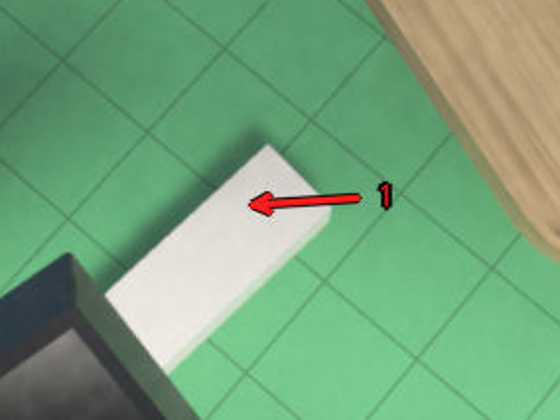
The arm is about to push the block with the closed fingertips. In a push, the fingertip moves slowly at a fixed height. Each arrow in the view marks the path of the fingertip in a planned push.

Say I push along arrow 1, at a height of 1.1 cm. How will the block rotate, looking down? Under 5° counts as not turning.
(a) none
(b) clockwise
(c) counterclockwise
c
